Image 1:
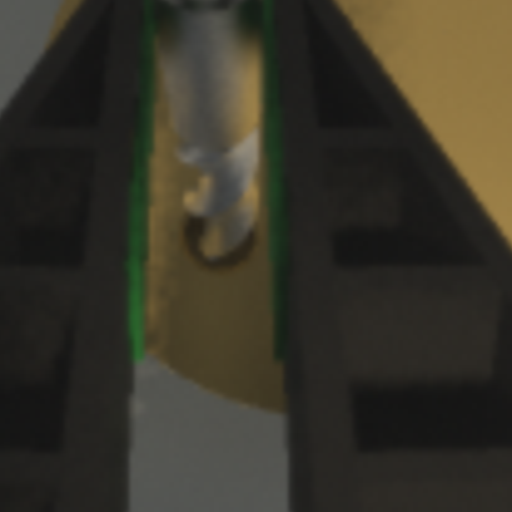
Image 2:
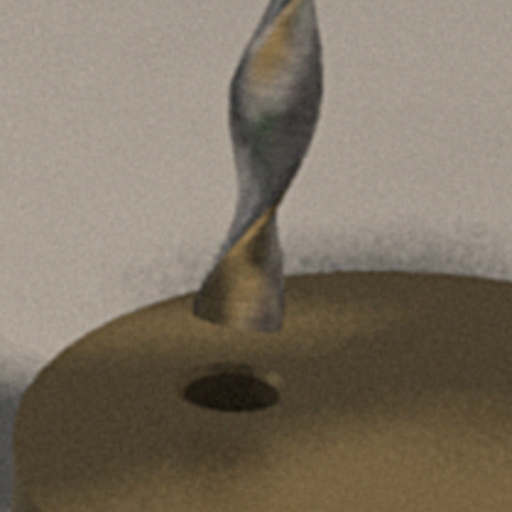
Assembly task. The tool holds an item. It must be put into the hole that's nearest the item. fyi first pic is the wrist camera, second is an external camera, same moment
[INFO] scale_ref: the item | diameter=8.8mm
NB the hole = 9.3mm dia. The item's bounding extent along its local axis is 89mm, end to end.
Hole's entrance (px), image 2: (232, 387)
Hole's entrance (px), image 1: (220, 232)
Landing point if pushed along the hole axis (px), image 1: (222, 232)
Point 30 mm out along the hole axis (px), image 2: (249, 96)
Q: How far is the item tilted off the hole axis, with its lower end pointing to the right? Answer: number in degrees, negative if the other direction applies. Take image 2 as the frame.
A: -6
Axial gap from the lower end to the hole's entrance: 7.1 mm
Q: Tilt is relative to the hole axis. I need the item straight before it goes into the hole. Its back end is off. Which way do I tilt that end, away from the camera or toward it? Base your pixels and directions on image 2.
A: Toward the camera.
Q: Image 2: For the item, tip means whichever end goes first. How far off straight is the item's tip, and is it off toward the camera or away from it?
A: 3°, toward the camera
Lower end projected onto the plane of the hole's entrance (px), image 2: (232, 388)
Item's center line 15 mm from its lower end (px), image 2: (261, 174)
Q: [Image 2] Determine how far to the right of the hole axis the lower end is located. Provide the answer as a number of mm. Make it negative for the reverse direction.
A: 0.1
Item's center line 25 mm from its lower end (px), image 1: (219, 175)
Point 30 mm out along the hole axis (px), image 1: (221, 203)
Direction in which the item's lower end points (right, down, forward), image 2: [-0.18, 0.93, 0.31]
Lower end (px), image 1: (222, 226)
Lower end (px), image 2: (236, 321)
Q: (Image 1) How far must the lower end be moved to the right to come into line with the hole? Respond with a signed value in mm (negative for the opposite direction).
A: -0.2
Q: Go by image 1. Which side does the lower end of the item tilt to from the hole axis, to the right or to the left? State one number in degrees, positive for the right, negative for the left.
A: 1
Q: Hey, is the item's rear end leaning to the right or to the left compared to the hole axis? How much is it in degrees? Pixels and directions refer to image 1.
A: 1° left
